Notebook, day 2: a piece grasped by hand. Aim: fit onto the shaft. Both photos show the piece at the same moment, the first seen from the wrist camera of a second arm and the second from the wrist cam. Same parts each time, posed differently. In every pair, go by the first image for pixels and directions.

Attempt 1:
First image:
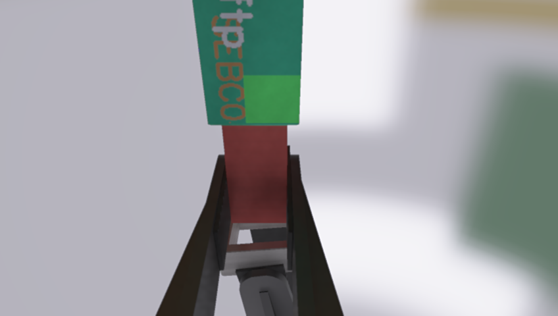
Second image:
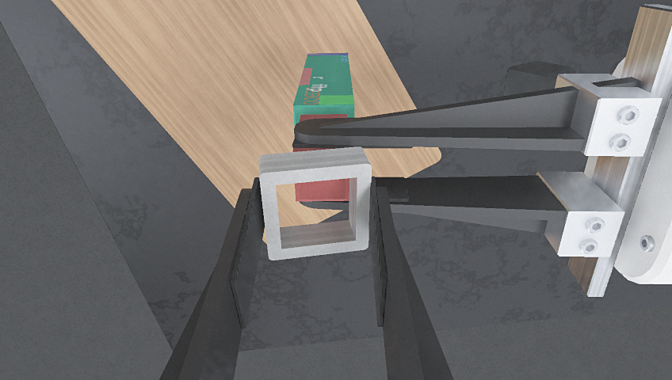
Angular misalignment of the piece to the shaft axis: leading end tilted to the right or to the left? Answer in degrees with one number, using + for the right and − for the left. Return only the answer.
-5

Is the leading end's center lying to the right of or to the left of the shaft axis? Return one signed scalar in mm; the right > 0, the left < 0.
0.4

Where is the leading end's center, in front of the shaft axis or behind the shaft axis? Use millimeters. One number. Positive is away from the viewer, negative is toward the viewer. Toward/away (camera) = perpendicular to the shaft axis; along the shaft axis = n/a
2.3
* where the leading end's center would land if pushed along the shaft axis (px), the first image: x=261, y=203
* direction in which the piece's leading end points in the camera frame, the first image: [-0.09, -0.90, -0.43]

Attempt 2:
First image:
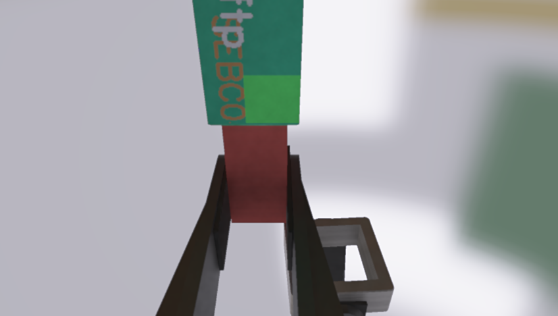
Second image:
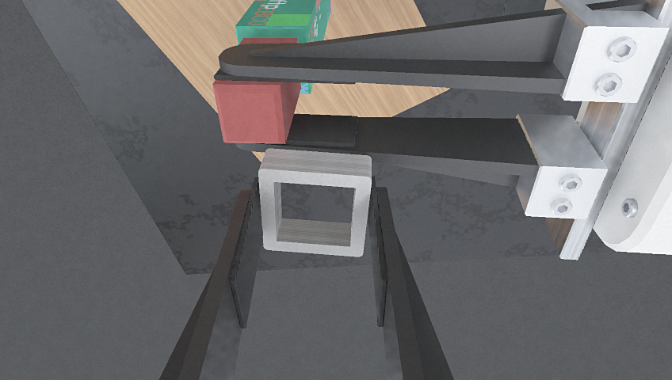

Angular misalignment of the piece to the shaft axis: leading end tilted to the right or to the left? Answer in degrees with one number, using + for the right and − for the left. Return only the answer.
0

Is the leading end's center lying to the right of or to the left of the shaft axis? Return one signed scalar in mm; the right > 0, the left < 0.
24.5

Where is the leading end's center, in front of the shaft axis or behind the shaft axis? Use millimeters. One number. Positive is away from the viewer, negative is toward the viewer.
-16.0
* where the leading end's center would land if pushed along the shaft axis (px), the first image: x=334, y=247
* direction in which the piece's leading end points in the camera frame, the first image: [0.00, -0.82, -0.58]

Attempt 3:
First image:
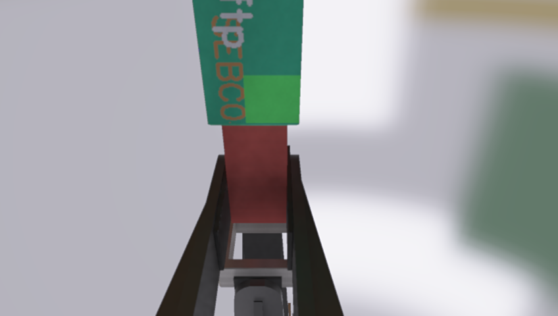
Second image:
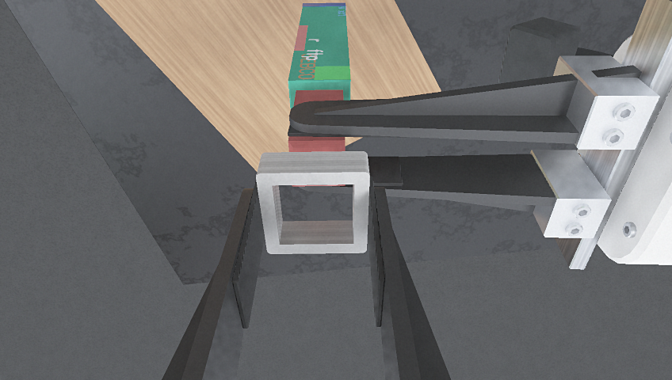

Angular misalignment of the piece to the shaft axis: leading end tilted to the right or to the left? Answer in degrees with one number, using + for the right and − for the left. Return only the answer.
0

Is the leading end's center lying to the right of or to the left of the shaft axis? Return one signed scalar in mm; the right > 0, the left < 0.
0.0

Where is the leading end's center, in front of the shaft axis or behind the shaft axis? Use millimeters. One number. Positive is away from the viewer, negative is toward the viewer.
0.0
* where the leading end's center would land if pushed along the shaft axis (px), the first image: x=260, y=208
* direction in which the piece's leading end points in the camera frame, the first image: [0.00, -0.82, -0.58]

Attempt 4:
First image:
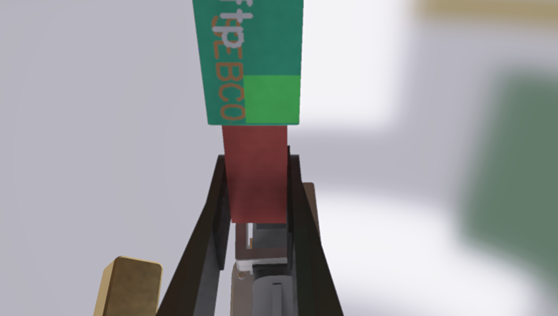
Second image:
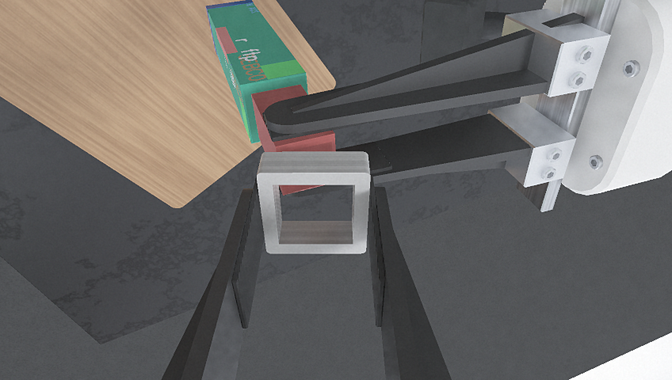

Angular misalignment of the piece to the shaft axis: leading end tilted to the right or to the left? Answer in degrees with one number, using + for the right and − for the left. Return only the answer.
0

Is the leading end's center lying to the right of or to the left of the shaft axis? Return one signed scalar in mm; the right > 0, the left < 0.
5.8
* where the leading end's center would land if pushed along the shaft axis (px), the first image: x=277, y=207
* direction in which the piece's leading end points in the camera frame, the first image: [0.01, -0.58, -0.81]

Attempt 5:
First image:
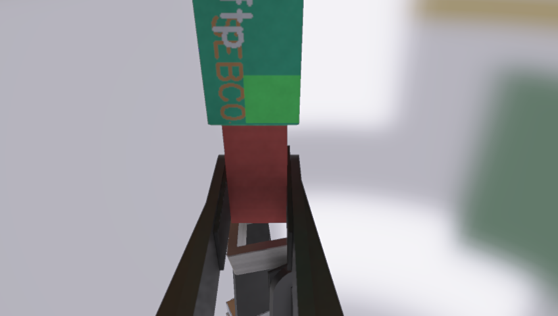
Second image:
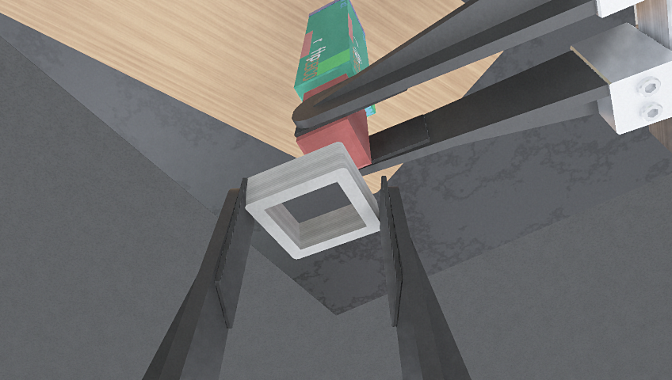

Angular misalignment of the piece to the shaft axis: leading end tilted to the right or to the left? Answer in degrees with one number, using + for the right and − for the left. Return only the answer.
-13

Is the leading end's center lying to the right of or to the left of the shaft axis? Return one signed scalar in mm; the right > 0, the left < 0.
2.0

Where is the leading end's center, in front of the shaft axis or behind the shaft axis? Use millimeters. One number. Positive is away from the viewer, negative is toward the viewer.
6.9
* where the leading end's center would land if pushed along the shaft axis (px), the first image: x=265, y=194
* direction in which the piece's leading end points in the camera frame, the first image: [-0.22, -0.81, -0.55]

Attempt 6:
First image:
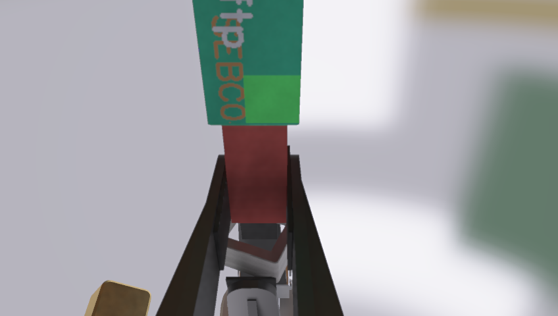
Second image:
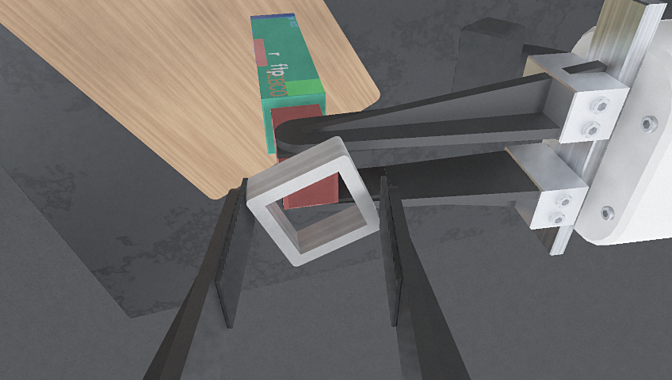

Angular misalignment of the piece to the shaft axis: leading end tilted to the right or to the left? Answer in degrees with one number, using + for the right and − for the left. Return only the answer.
0

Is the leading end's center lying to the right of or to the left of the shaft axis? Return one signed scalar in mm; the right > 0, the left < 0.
-1.9

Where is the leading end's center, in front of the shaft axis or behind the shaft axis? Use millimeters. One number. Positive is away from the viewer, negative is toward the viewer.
0.3
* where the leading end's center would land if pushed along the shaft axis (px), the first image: x=254, y=207
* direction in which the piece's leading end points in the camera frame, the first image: [0.00, -0.82, -0.58]
